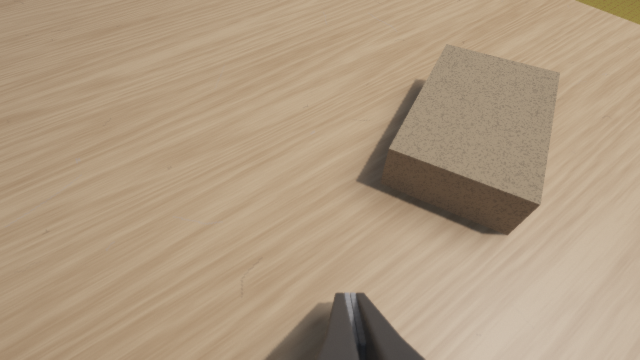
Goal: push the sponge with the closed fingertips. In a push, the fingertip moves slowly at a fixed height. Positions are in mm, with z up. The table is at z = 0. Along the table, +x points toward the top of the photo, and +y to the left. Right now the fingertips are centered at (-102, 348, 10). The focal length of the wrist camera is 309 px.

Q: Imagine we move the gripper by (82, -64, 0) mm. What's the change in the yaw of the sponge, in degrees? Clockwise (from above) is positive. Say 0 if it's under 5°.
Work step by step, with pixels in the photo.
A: The push goes from (349, 305) to (460, 144).
In the photo, it goes mostly up.
The center of mass is at (472, 126). Projected to the push's height, it's at (469, 131).
The push's line passes through the center of mass.
Pushing up, through the center of mass, slides it with almost no turn.
Answer: 0
